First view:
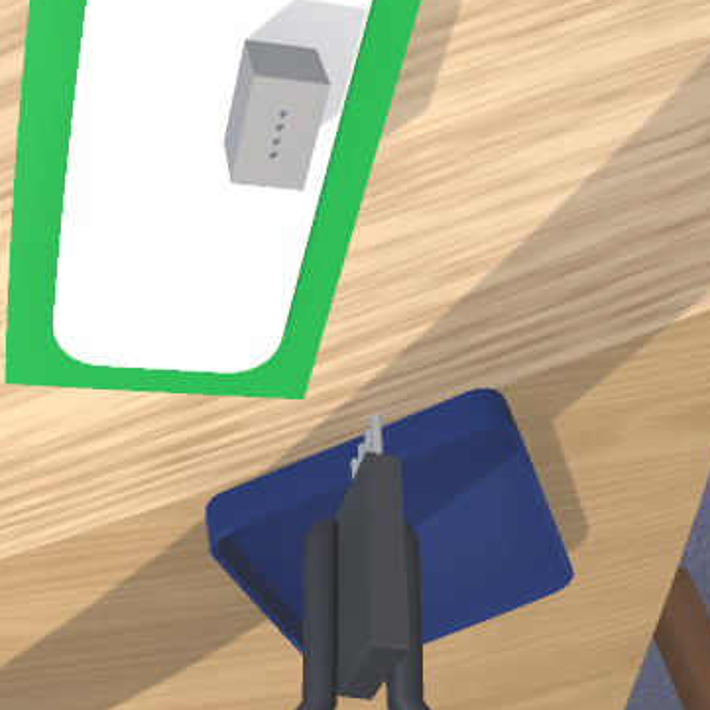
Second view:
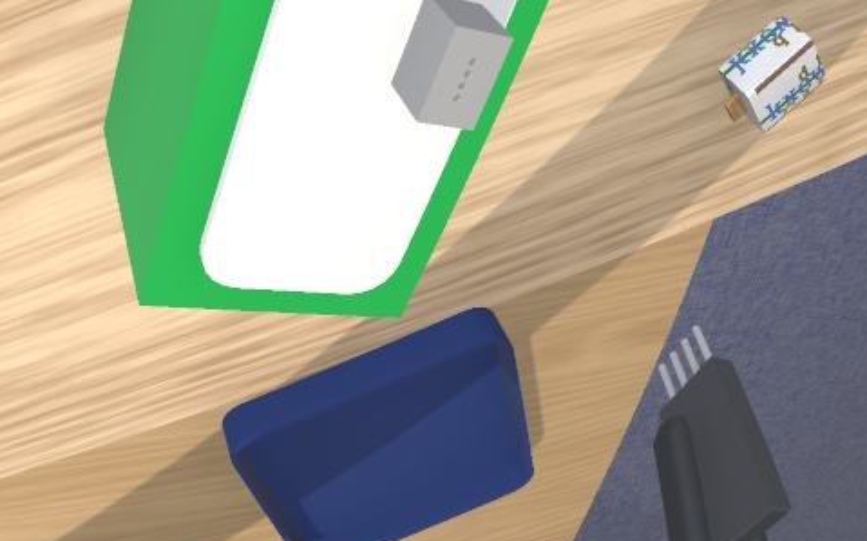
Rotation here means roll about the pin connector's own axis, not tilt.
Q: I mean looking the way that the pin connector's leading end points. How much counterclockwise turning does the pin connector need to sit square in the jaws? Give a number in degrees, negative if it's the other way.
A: 14
